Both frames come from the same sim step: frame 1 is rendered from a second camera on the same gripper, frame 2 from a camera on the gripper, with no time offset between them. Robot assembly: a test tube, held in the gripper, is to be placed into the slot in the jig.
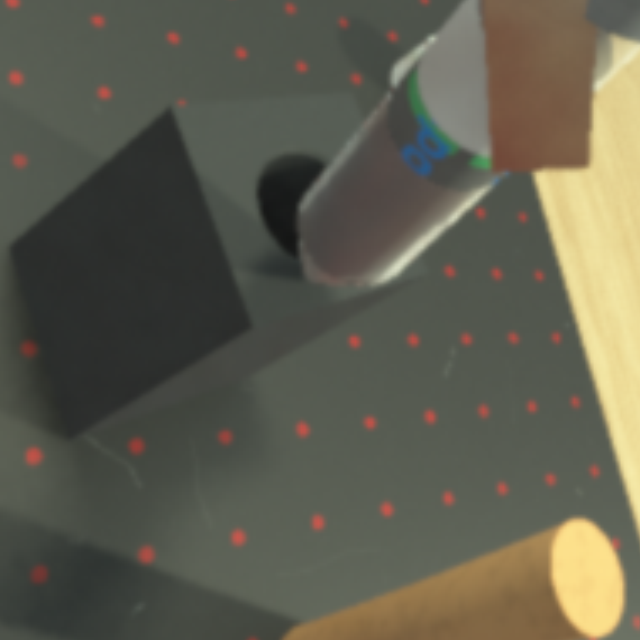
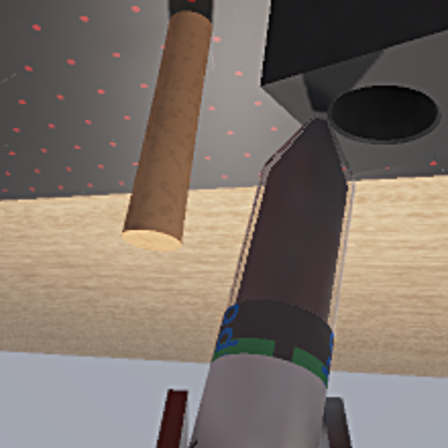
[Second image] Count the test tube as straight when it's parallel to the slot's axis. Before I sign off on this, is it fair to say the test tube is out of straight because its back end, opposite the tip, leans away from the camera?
No

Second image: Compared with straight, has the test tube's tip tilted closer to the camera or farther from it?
Farther from the camera.

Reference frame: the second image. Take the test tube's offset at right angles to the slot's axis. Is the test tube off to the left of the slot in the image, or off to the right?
It's off to the left.

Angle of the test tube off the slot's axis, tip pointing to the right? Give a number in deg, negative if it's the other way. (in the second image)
4

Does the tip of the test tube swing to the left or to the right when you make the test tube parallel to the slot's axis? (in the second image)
Left
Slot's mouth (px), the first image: (312, 206)
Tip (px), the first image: (316, 269)
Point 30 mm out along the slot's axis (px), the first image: (418, 134)
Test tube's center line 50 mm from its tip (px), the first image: (442, 137)
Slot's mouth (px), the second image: (383, 117)
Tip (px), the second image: (319, 122)
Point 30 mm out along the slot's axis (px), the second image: (377, 243)
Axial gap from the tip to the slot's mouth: 2 mm
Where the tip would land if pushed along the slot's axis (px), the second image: (320, 115)
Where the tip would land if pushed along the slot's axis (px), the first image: (309, 274)

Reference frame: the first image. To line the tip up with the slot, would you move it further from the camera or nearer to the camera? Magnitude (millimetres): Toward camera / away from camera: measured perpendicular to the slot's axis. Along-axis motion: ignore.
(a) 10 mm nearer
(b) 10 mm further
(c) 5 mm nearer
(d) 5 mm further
b

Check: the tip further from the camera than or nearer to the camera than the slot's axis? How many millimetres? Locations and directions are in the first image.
Nearer, 10 mm
